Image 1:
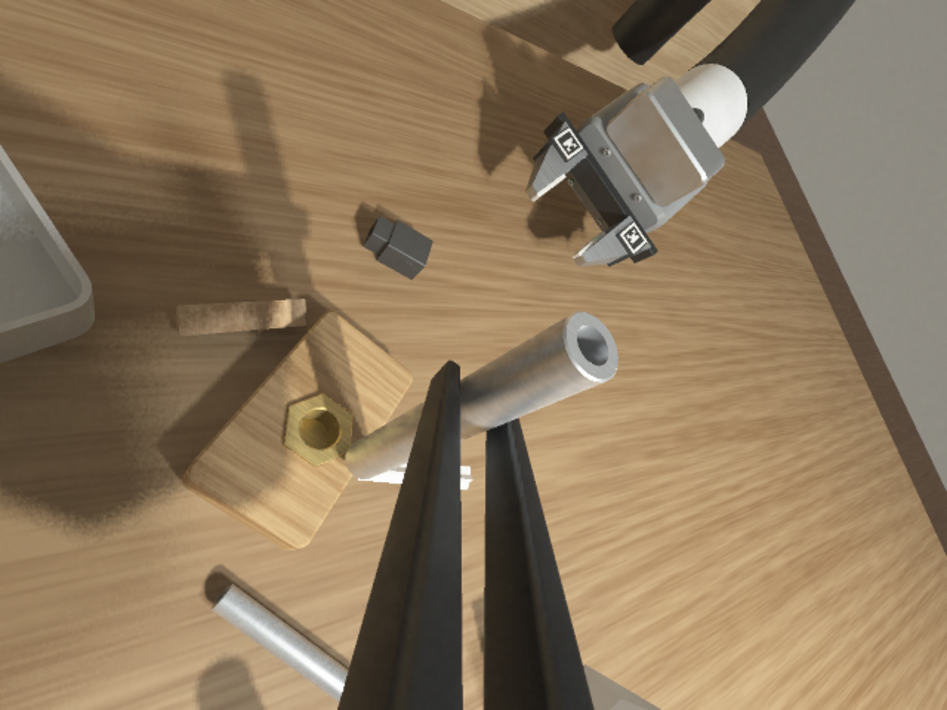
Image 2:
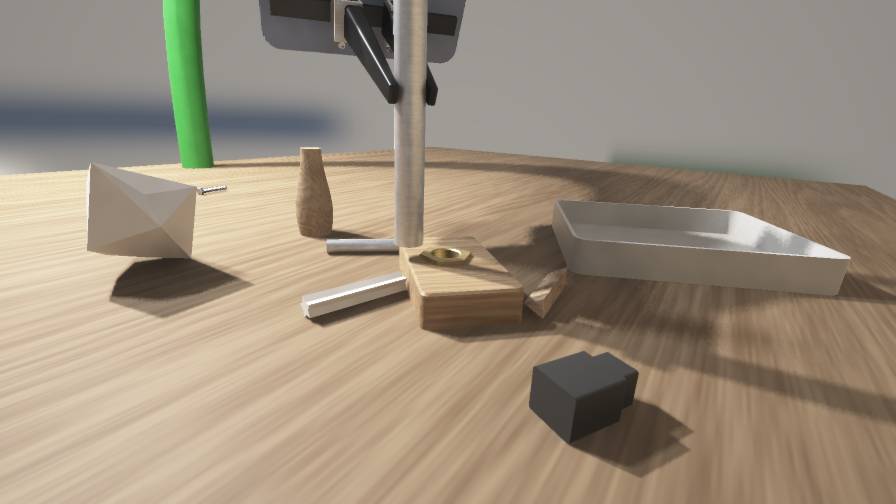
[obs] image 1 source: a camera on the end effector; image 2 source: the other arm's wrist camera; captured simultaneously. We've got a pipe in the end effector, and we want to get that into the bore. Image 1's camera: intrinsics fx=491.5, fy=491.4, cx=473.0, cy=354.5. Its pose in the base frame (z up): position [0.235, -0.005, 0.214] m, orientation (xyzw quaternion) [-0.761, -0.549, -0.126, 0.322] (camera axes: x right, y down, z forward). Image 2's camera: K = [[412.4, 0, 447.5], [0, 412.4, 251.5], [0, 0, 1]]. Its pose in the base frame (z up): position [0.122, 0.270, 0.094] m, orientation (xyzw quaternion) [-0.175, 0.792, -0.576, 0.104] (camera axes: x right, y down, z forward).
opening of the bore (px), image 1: [320, 428]
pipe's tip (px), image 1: [364, 459]
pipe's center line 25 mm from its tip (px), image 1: [390, 446]
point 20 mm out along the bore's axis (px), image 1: [337, 415]
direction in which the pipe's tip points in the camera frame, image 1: [-0.55, 0.35, 0.76]
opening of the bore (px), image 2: [445, 252]
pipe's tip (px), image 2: [408, 243]
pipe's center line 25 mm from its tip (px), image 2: [409, 198]
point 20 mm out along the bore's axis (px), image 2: [447, 218]
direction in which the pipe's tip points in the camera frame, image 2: [-0.04, 0.95, 0.32]
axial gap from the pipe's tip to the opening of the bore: 5.7 mm
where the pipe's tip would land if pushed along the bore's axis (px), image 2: [408, 253]
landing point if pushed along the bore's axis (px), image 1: [359, 462]
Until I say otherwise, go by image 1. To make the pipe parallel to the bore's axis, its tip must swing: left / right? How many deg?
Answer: 0 deg
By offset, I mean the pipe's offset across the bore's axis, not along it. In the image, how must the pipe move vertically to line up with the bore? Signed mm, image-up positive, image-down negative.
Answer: +11.4 mm
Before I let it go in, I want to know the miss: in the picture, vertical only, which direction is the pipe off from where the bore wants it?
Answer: Down
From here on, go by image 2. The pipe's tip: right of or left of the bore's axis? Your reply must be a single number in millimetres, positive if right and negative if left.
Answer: -20.6
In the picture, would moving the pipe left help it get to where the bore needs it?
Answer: No
